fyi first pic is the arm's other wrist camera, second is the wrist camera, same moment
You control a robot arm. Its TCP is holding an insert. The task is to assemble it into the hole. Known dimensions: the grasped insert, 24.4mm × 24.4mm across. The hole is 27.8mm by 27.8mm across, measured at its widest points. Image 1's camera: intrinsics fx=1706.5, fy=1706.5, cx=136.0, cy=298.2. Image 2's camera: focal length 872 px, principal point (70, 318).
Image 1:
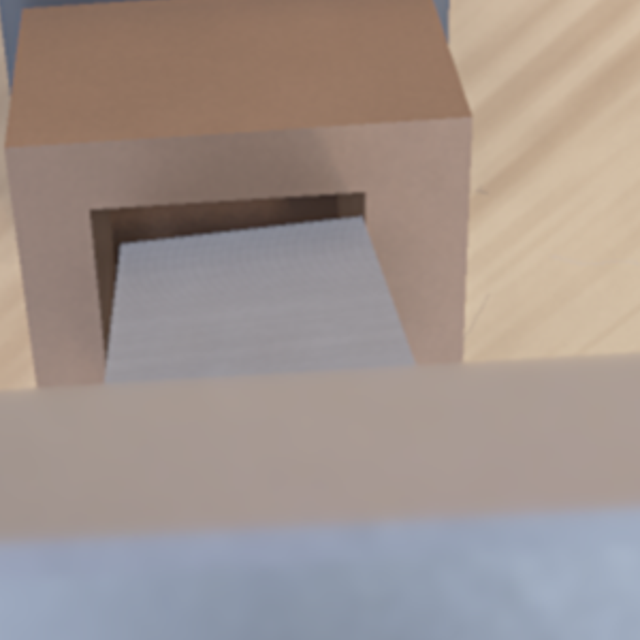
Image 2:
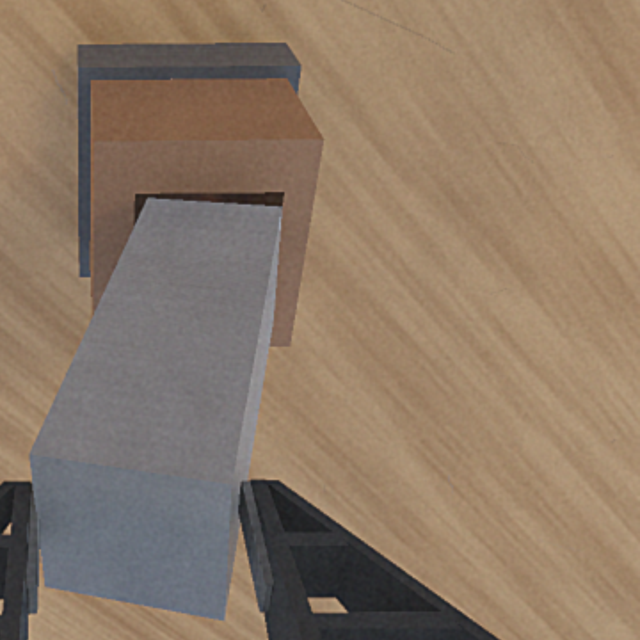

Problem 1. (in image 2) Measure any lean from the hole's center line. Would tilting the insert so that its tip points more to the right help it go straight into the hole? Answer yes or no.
no
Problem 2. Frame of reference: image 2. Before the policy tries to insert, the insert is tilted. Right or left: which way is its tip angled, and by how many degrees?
Right, 15 degrees
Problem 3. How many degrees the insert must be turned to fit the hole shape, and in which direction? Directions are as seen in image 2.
3° clockwise
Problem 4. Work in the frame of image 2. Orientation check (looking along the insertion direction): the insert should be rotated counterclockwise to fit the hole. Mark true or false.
False
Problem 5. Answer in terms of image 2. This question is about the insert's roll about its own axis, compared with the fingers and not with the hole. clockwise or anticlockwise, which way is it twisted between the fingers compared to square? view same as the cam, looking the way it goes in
anticlockwise
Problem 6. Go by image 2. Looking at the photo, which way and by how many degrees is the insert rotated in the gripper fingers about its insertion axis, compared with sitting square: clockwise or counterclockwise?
counterclockwise, 3°
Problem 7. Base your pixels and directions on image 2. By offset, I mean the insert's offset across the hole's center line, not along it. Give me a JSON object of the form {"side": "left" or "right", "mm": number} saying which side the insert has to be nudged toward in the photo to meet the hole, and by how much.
{"side": "left", "mm": 1.3}
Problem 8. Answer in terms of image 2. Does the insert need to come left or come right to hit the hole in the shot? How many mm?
Left, 1.3 mm
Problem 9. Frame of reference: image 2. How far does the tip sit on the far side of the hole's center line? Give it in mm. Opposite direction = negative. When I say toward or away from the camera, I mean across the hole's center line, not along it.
-1.6
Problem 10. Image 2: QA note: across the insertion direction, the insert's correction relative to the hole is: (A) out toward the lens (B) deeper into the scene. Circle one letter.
B
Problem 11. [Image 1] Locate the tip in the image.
(253, 343)
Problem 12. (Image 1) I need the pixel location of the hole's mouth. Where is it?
(232, 313)
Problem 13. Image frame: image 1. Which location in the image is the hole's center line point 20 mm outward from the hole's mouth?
(242, 433)
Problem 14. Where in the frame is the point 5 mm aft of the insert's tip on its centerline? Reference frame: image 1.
(255, 360)
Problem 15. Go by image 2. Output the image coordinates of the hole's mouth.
(203, 257)
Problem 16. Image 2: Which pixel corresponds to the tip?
(211, 260)
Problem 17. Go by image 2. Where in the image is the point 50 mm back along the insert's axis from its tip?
(161, 432)
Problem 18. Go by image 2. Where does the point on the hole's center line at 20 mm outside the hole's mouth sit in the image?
(218, 314)
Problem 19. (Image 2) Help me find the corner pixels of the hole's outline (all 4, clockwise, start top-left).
(134, 193), (284, 192), (267, 316), (130, 317)
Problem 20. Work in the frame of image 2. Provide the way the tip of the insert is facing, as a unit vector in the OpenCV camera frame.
[0.27, -0.55, 0.79]
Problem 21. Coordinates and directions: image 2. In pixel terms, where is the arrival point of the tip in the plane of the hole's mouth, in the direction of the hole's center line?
(208, 248)
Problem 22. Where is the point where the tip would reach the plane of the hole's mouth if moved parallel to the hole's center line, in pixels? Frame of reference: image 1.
(251, 319)
